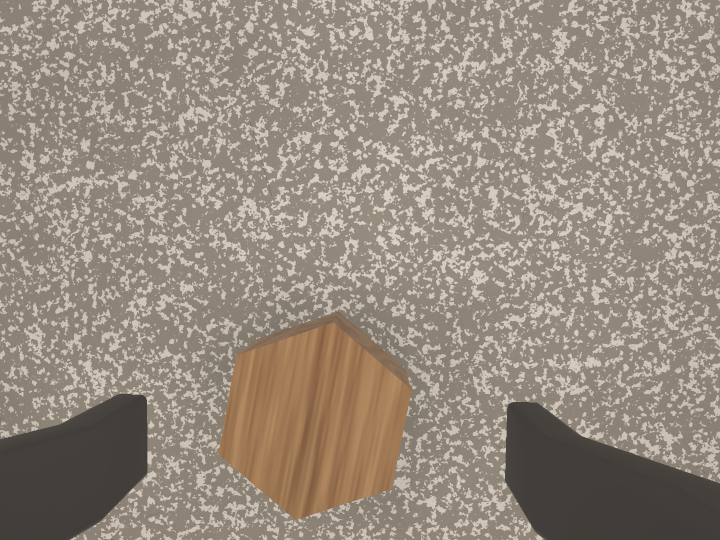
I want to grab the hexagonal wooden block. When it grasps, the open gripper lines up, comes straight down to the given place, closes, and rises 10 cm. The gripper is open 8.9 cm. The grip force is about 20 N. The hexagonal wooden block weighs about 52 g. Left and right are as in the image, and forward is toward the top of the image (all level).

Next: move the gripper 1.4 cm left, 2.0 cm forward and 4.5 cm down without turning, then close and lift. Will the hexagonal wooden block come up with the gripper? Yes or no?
No
